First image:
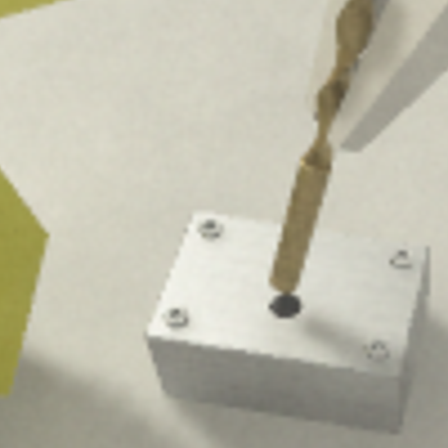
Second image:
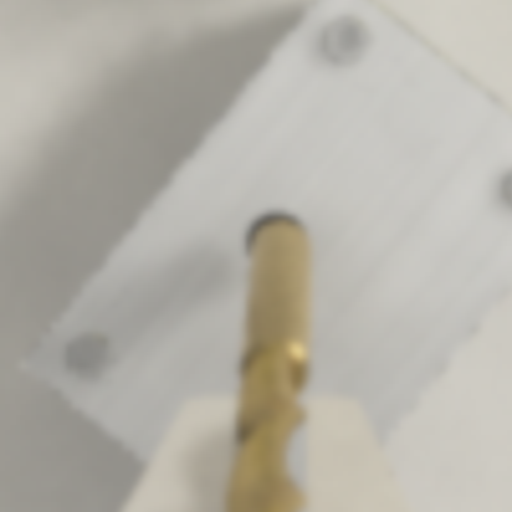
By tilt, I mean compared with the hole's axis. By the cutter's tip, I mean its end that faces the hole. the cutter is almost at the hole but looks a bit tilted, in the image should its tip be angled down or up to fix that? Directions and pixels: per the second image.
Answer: its tip should be angled down.

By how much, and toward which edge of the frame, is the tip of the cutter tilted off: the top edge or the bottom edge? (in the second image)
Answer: 17° toward the top edge

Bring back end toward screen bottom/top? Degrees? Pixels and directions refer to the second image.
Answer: Toward screen top, 17°
